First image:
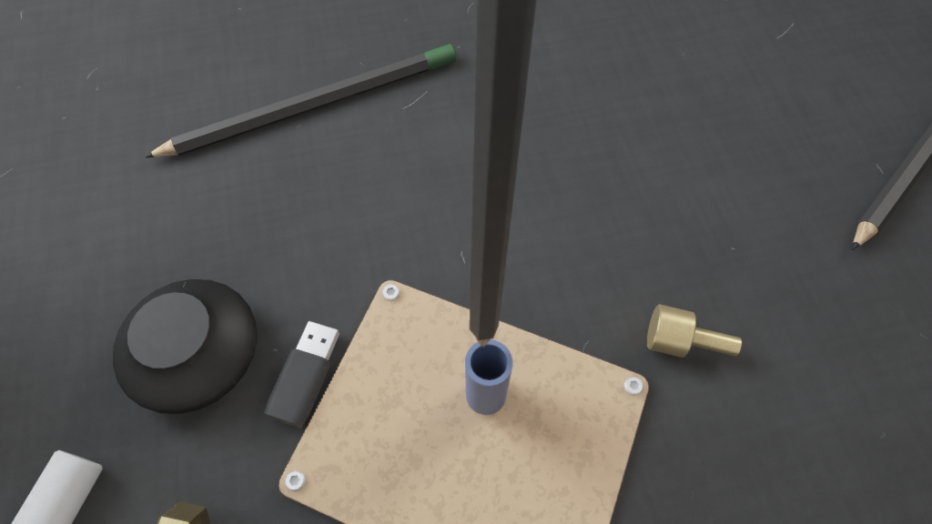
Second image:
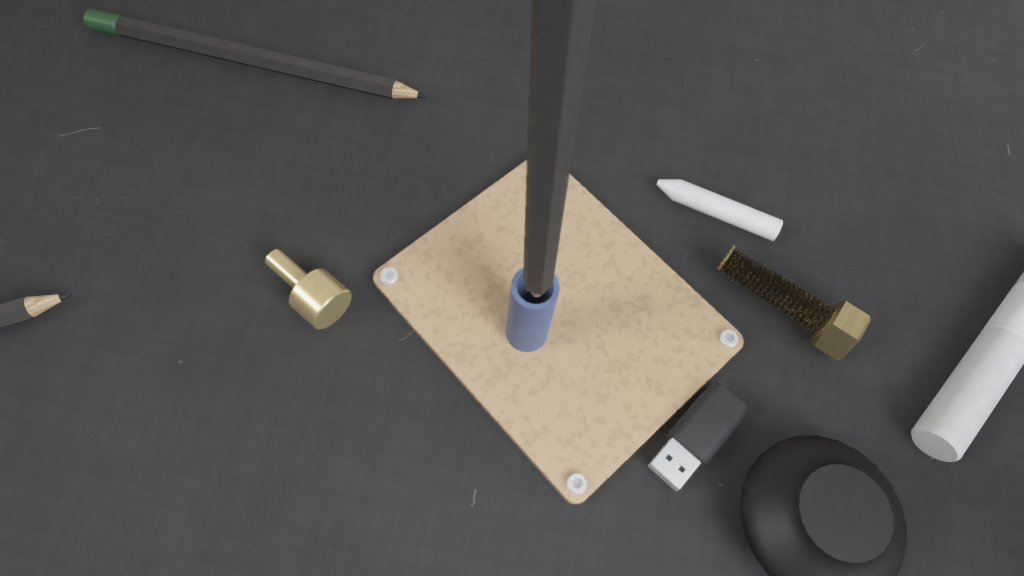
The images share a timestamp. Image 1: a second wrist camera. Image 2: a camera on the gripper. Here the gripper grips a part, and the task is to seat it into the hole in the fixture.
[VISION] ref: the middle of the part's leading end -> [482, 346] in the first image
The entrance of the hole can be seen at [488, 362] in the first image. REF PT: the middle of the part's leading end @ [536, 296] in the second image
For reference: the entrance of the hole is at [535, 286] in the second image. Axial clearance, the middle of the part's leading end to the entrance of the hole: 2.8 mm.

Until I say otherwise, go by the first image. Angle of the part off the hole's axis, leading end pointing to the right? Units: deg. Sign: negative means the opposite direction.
0
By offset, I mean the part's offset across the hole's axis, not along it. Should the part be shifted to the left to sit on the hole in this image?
No
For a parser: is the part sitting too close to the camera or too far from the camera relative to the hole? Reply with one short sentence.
It is too far from the camera.
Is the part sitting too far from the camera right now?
Yes
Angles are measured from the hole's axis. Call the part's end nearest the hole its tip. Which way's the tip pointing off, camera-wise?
Toward the camera.
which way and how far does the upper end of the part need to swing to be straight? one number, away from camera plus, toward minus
-6°
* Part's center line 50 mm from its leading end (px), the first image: [488, 260]
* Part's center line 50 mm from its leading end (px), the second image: [542, 224]
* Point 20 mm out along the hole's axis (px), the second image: [541, 256]
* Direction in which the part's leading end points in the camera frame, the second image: [0.00, 0.34, 0.94]
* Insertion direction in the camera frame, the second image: [-0.05, 0.41, 0.91]
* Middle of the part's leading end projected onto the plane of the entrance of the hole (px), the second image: [535, 300]
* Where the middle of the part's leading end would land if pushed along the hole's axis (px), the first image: [482, 349]
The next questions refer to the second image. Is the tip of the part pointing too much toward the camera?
No
